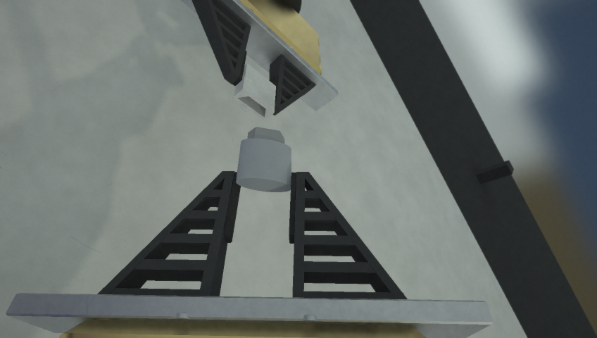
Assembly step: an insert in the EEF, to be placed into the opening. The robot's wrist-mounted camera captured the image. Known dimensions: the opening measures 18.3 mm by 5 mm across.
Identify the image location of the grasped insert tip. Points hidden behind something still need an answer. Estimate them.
(267, 131)
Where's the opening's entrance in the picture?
(254, 105)
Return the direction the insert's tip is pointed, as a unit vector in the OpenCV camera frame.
[-0.02, -0.78, 0.62]
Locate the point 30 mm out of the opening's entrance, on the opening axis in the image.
(249, 147)
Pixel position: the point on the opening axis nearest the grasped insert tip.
(248, 147)
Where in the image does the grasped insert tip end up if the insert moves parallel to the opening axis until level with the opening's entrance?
(270, 89)
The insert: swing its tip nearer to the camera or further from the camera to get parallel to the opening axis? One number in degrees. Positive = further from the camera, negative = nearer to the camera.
1
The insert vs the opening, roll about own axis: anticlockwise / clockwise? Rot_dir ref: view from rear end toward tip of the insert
anticlockwise
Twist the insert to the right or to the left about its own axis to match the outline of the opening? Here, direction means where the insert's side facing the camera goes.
right
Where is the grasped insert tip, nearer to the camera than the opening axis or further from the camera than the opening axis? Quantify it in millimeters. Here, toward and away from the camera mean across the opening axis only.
11 mm nearer
